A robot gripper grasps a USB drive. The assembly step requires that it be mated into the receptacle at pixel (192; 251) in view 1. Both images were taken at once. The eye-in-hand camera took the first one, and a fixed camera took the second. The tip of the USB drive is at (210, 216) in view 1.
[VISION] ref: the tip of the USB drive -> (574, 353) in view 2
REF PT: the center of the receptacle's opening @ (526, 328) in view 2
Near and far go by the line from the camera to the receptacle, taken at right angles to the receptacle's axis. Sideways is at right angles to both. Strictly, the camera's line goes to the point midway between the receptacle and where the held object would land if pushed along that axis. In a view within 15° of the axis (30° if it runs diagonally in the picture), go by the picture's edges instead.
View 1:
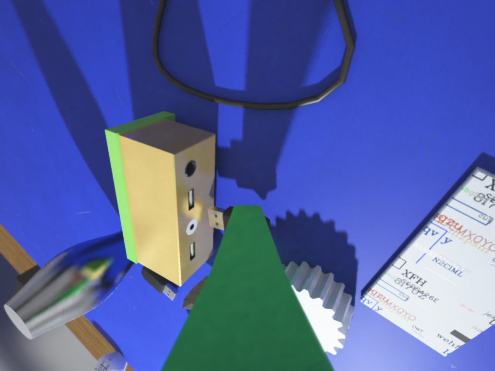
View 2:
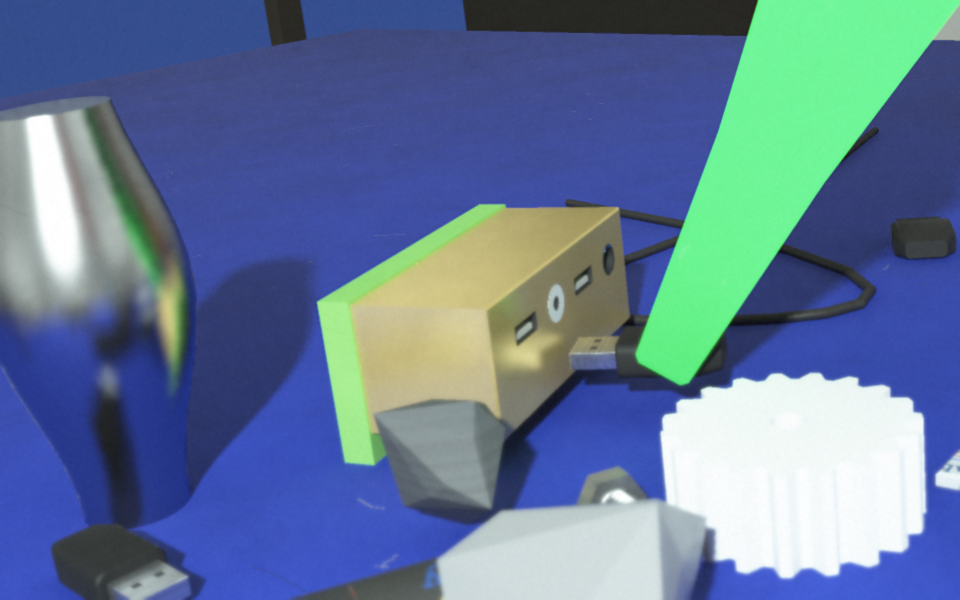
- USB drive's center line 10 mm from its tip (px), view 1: (224, 219)
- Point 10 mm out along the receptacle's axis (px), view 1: (206, 258)
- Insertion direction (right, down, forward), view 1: [-0.86, -0.31, 0.40]
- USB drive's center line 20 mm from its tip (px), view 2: (653, 351)
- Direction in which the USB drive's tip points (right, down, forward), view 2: [-0.95, 0.04, 0.30]
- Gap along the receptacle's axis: 3.1 mm
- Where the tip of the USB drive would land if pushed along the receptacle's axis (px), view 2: (563, 352)
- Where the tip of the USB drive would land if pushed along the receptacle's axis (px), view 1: (206, 214)

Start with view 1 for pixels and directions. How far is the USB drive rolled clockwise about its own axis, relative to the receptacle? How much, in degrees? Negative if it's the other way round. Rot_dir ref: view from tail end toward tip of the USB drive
1

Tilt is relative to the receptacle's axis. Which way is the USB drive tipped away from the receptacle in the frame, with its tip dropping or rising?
dropping

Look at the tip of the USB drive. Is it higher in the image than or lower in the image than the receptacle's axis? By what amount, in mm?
23.0 mm higher

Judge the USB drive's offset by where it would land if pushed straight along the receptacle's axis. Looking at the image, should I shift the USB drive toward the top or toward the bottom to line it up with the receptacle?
Shift it toward the bottom of the image.

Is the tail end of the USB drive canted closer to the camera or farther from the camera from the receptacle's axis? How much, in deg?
8° closer

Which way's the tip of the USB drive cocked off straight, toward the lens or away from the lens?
Away
